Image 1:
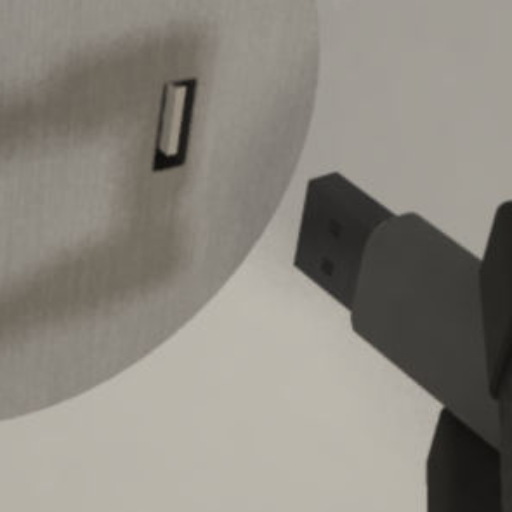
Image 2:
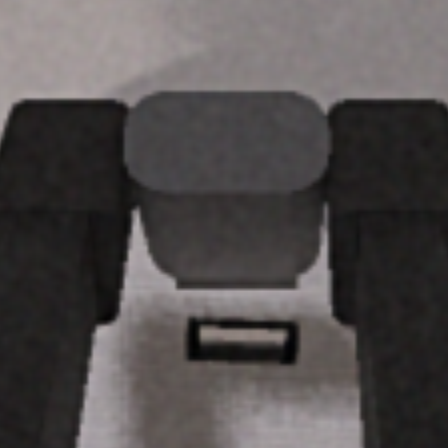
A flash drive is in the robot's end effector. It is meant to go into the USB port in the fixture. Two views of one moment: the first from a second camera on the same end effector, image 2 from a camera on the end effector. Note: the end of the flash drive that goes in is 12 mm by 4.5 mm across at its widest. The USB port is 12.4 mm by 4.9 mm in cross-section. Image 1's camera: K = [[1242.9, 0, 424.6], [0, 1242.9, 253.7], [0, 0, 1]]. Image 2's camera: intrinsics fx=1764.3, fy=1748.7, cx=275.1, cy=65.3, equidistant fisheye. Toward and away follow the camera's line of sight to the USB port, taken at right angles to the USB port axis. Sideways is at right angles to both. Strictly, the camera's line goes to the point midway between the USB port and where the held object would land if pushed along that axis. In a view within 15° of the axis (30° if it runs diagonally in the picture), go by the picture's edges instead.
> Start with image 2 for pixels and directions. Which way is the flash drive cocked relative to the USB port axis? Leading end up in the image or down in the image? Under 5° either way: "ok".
ok
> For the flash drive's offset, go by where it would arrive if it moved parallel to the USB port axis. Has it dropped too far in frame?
No
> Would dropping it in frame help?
Yes
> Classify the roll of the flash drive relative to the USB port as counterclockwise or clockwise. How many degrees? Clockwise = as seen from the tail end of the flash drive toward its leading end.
2° counterclockwise
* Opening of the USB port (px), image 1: (174, 125)
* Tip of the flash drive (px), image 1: (313, 218)
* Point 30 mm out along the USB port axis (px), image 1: (329, 247)
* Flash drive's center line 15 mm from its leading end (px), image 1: (401, 285)
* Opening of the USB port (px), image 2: (241, 341)
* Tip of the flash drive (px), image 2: (237, 268)
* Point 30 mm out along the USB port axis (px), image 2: (236, 278)
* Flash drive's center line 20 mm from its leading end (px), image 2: (232, 214)
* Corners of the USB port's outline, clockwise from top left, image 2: (187, 317), (298, 322), (296, 364), (185, 360)
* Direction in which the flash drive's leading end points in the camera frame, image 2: [0.00, 0.35, 0.94]
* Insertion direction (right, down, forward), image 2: [0.00, 0.35, 0.94]
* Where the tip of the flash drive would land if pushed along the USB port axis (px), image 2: (241, 321)
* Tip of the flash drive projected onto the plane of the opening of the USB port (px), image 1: (189, 121)
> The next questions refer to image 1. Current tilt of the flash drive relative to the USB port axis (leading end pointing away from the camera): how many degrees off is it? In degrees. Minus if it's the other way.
0
